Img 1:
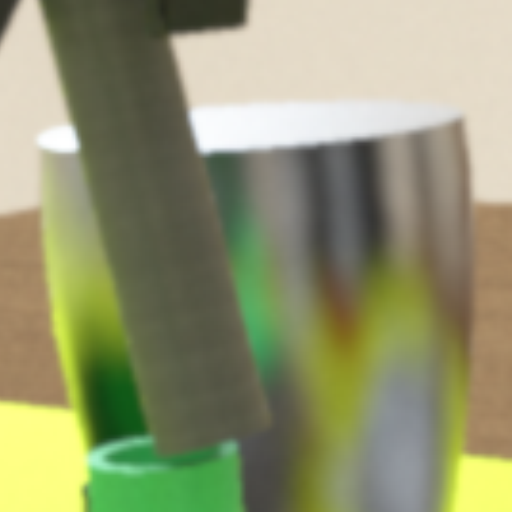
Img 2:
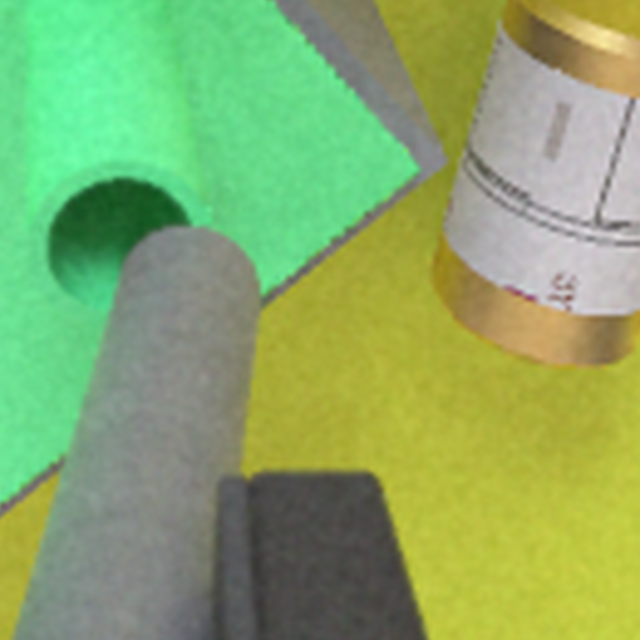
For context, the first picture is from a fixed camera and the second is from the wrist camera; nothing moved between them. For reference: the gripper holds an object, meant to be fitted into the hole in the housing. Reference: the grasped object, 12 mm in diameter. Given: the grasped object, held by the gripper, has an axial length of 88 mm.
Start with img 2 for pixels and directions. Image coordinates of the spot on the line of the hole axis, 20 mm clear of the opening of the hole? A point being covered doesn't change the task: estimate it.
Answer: [134, 388]
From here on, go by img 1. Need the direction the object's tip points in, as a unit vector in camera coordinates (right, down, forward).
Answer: [0.24, 0.97, 0.07]
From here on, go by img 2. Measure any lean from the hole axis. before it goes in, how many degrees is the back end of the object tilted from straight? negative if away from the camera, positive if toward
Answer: +7.2°
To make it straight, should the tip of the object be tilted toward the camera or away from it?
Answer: The tip should be tilted 7.2° toward the camera.
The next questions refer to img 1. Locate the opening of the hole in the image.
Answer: [161, 452]
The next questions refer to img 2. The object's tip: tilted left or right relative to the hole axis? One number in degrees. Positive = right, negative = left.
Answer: +9.5
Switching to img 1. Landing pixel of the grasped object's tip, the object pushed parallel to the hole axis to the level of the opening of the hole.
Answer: [215, 456]
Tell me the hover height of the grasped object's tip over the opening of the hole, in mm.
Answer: 1.8 mm
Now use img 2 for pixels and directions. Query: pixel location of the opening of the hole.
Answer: [120, 245]
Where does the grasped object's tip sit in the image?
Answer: [189, 294]
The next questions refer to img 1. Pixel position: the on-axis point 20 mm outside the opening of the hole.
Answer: [146, 260]
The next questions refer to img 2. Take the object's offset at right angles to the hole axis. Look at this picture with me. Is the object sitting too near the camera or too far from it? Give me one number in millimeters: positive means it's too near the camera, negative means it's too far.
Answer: -4.4 mm
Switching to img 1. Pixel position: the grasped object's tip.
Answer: [213, 440]
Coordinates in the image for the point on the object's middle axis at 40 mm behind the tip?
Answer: [114, 56]
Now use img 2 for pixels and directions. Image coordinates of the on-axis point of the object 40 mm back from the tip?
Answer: [129, 585]
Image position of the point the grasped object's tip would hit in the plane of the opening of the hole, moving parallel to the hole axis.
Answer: [187, 282]
